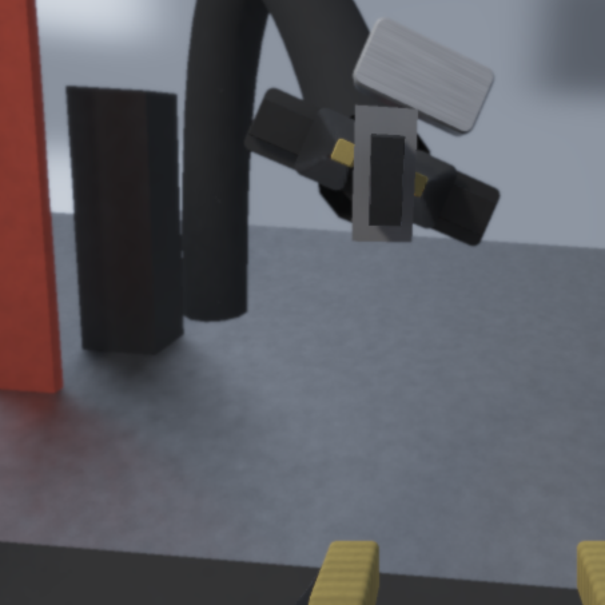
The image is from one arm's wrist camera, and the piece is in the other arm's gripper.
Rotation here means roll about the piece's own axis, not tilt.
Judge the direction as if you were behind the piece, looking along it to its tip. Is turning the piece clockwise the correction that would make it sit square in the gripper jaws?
no

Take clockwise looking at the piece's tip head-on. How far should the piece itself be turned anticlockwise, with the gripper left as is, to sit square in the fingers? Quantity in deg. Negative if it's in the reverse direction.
-21

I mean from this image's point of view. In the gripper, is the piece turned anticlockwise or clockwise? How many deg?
21° anticlockwise

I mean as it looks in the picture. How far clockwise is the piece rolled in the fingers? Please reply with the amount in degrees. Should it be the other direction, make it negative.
-21
